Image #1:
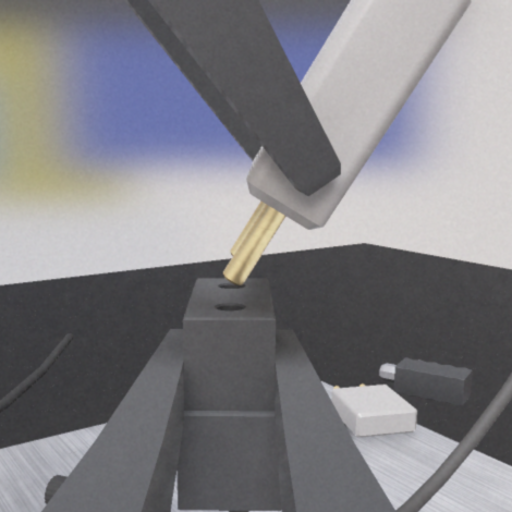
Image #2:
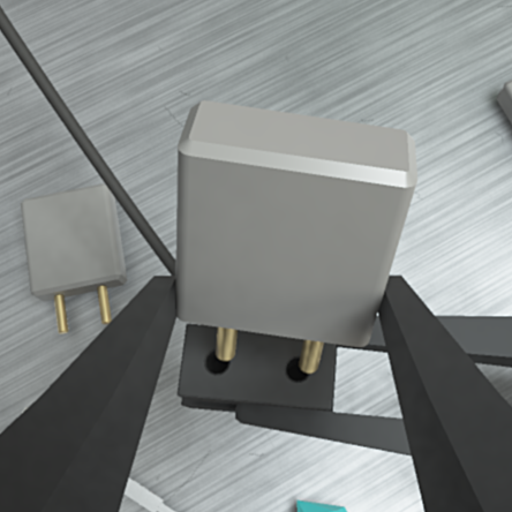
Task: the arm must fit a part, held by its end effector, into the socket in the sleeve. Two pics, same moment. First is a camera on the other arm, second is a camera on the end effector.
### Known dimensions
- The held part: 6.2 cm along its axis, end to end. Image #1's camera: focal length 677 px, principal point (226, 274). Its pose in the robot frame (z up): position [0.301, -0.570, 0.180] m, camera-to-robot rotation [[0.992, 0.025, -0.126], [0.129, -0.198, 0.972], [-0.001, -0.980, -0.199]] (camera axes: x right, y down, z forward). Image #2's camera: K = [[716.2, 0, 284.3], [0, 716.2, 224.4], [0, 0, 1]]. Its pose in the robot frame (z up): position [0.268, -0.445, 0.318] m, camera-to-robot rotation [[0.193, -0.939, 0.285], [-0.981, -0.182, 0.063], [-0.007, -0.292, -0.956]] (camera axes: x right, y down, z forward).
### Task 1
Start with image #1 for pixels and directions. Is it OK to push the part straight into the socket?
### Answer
No. Tilt the part's top 31° left and 5° farther from the camera, pivoting on its tip. Move the part 0.1 cm left and 0.2 cm farther from the camera. Then guide it straight in.
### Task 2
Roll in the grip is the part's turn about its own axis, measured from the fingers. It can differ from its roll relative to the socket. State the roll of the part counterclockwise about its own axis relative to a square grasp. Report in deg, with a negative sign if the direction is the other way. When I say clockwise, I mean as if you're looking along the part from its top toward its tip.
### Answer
-5
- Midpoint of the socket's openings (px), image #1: (230, 295)
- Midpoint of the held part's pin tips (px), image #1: (234, 268)
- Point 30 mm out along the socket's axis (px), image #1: (230, 149)
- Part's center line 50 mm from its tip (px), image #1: (375, 45)
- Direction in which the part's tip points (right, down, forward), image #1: [-0.51, 0.82, 0.25]
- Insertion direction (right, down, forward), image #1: [0.01, 0.98, 0.20]
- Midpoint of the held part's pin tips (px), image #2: (266, 360)
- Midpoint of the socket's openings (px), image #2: (257, 365)
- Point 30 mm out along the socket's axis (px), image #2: (250, 350)
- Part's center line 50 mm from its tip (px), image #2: (293, 190)
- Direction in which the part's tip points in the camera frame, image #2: [-0.11, 0.74, 0.67]
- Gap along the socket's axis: 0.6 cm
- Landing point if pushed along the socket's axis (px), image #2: (267, 363)
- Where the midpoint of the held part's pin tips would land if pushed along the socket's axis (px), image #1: (234, 298)
